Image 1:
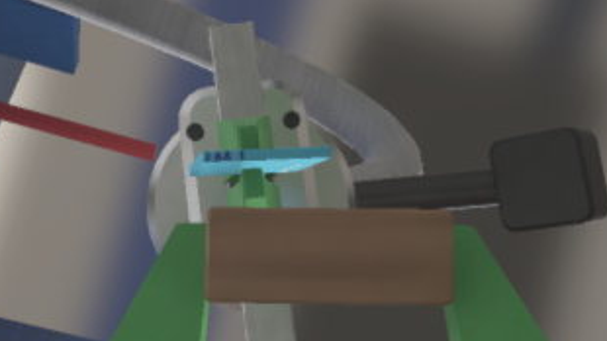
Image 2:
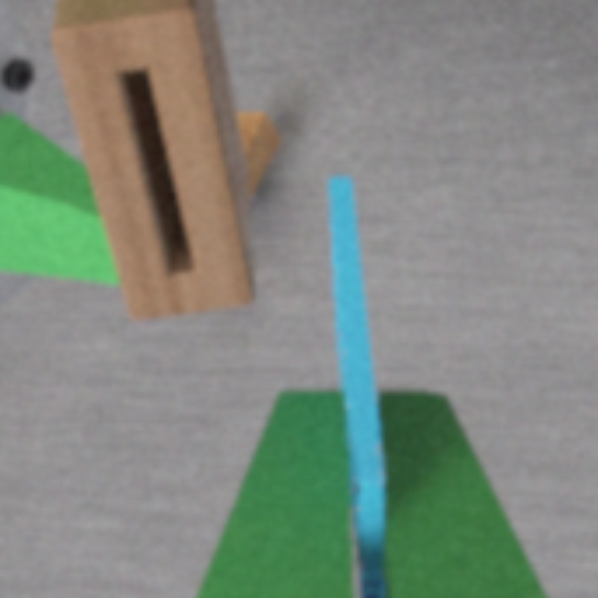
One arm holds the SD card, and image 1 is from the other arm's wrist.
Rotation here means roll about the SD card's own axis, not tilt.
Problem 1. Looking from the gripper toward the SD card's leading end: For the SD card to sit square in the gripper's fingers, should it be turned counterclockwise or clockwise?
clockwise
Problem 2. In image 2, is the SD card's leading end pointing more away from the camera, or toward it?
away
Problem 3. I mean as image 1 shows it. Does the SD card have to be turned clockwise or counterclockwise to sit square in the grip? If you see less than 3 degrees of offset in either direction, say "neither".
counterclockwise
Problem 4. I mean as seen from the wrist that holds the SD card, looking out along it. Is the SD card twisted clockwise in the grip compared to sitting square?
no
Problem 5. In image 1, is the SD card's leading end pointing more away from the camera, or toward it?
toward
